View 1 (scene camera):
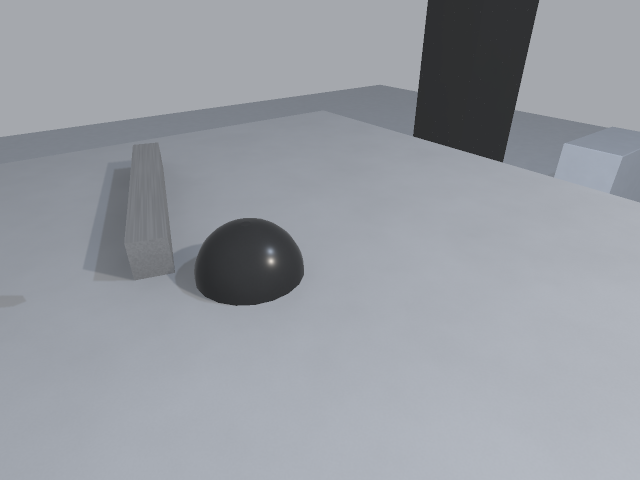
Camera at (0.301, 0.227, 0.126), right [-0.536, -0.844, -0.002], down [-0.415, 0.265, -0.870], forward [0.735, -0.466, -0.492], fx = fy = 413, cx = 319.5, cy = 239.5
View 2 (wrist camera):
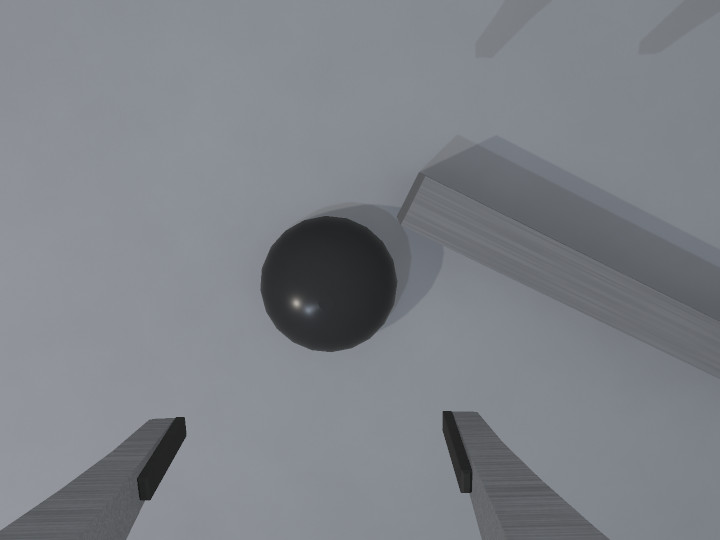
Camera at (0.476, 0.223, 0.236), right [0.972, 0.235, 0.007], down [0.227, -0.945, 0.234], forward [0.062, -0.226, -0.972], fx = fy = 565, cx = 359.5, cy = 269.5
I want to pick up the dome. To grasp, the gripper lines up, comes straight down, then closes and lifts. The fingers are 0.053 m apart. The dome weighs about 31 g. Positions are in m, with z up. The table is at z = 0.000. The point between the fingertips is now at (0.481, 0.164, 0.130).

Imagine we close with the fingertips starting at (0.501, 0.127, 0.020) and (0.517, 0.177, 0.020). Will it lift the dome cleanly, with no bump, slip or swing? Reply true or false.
false
